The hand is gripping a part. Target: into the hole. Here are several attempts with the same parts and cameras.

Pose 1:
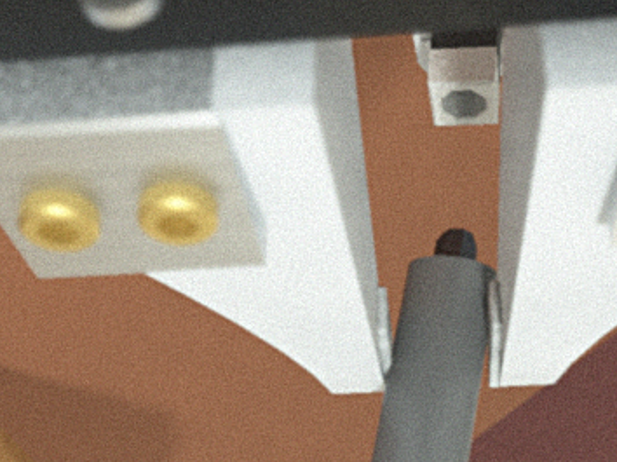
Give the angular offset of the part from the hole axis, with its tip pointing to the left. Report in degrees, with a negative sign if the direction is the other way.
-5.9
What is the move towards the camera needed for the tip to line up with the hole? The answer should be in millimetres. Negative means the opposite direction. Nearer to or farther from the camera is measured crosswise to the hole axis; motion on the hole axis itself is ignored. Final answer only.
-1.8
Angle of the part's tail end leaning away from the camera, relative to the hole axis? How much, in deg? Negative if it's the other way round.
4.5
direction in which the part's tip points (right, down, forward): [0.19, -0.93, 0.32]

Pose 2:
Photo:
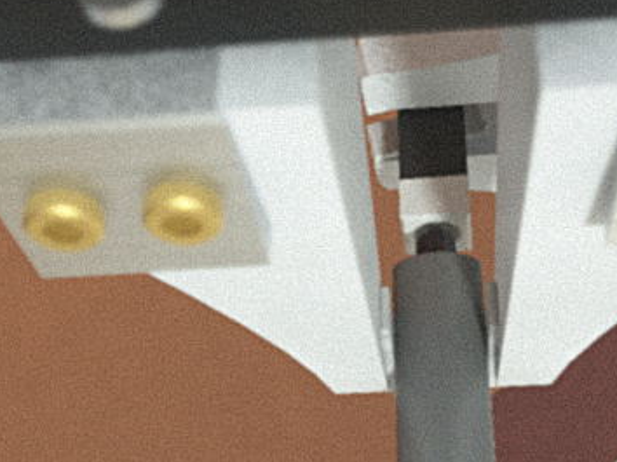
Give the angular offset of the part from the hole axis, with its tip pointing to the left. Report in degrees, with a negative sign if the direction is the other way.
0.0
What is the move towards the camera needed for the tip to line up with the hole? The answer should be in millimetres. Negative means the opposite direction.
-2.9
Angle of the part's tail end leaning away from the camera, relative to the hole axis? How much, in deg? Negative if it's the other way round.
-0.2
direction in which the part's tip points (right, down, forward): [-0.01, -0.90, 0.43]

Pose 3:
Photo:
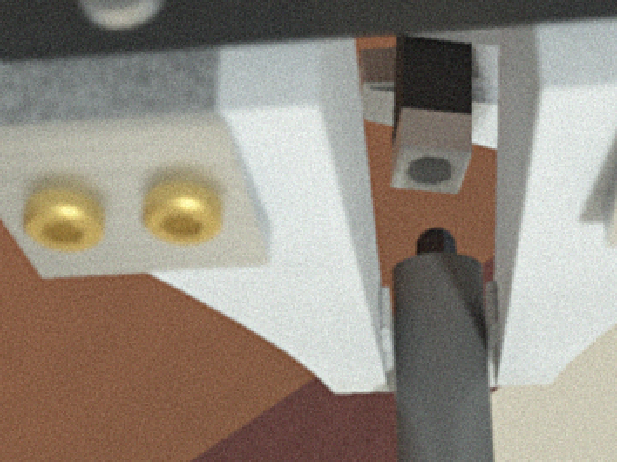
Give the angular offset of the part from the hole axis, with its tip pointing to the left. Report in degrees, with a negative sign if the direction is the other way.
2.8
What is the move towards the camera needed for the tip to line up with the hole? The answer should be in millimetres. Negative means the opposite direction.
4.0
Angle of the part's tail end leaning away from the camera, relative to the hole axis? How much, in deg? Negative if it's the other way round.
-0.5
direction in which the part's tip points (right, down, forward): [-0.01, -0.91, 0.42]

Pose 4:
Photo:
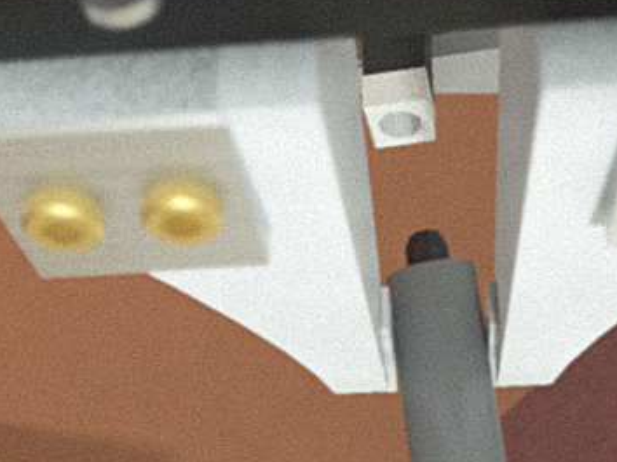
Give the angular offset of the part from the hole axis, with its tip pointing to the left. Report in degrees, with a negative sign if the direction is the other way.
5.5
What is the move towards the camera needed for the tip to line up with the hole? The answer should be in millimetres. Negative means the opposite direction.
-7.7
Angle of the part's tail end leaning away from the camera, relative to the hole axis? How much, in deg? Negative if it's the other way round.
10.0
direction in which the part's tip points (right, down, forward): [-0.11, -0.96, 0.26]

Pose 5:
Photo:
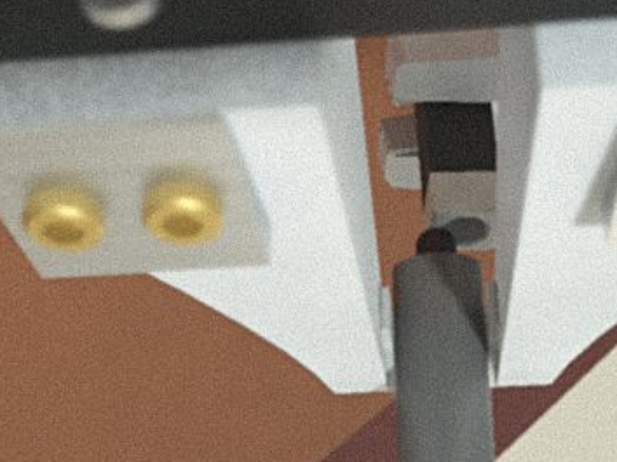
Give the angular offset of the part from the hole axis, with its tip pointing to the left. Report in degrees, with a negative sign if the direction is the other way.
-2.1
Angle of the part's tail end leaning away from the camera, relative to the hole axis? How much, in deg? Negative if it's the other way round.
2.1
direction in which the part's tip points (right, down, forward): [-0.01, -0.91, 0.42]

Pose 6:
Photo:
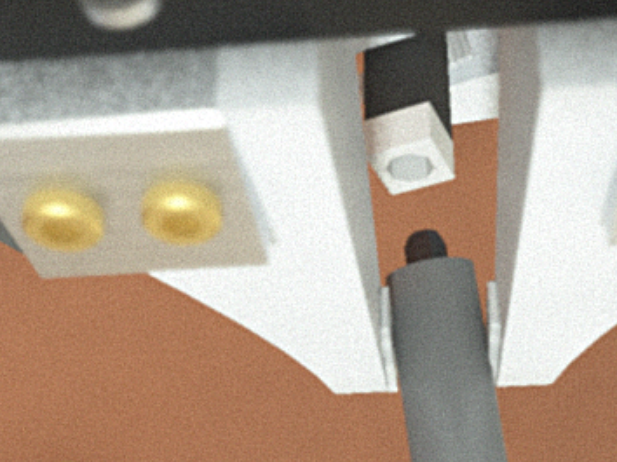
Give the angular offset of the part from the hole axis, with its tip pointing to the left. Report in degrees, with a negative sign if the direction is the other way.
6.3
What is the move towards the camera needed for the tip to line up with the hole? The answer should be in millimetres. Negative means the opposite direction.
1.2
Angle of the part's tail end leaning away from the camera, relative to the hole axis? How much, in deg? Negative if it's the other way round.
8.5
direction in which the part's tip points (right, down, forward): [-0.12, -0.95, 0.30]

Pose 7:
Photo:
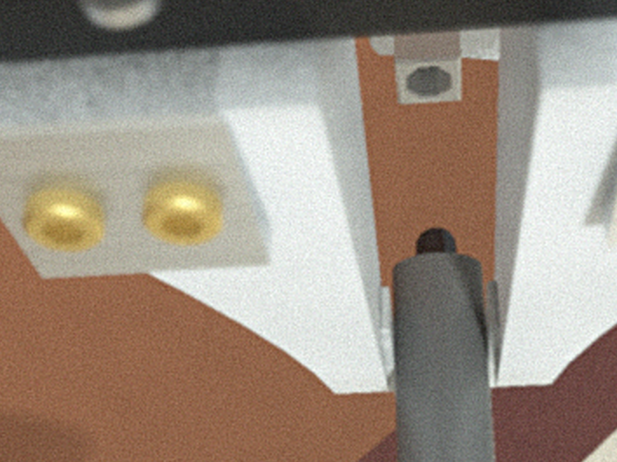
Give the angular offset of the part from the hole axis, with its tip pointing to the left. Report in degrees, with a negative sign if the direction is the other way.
0.0
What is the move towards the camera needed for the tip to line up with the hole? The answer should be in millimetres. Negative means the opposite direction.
0.0
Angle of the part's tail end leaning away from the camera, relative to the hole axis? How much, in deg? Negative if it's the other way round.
0.0
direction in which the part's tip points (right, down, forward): [-0.01, -0.91, 0.42]

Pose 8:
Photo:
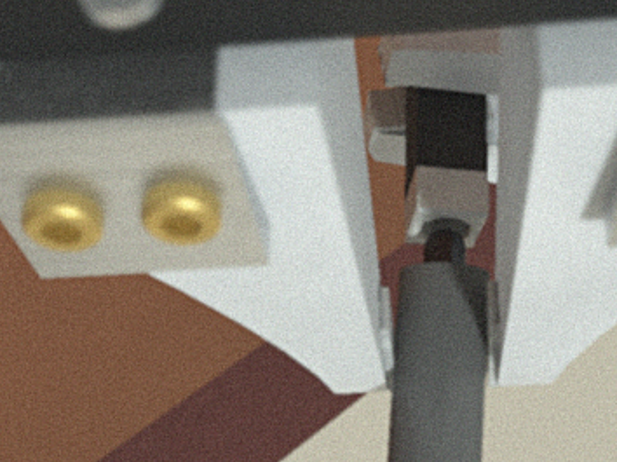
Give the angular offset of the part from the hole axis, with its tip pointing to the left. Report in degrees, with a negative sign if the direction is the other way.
-3.1
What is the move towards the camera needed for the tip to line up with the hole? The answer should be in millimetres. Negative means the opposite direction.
-0.3
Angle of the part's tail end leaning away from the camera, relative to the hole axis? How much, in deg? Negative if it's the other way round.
7.2
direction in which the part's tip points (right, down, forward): [0.07, -0.97, 0.21]
